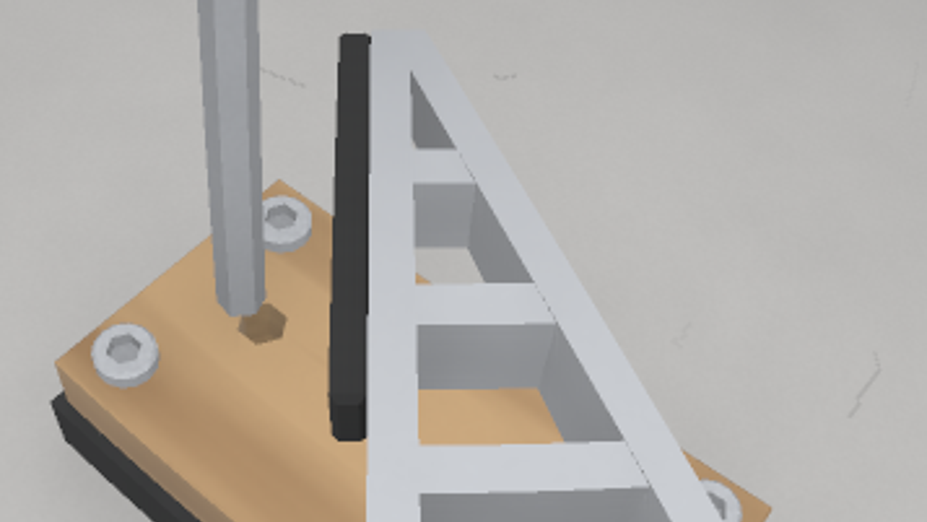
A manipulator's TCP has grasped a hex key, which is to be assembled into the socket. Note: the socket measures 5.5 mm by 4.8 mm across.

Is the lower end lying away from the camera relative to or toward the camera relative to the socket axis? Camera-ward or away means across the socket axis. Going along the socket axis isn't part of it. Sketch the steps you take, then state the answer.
Lower end at (241, 302), socket at (262, 323)
Gap along the axis ≈ 1.9 mm
Pushed straight in, it lands at (242, 312)
Its miss has a component of 12.5 px away from the camera
Scale that way ≈ 7.77 px/mm
Offset = 12.5 / 7.77 = 1.6 mm
Answer: away
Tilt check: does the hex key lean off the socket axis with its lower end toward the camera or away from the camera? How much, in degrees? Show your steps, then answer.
If it were straight, the hex key would be seen about 35° from end-on
It's seen about 44° from end-on
Its top leans 44 - 35 = 9° away from the camera, so its lower end points toward the camera
Answer: toward, 9°
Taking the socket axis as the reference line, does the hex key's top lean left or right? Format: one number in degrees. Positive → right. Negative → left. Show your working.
Lower end at (241, 302)
30 mm back along its center line: (230, 64)
If it were straight, that would be at (225, 97)
The difference has a component of 5.7 px right
At about 11.58 px/mm, that's 5.7 / 11.58 = 0.5 mm
Its top leans asin(0.5 / 30) = 1° that way, so its lower end points left
Answer: 1
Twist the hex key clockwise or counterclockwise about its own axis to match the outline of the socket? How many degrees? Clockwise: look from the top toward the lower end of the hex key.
counterclockwise, 10°
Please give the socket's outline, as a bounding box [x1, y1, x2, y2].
[238, 303, 286, 344]
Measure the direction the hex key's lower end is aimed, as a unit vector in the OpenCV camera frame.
[-0.05, 0.80, 0.60]
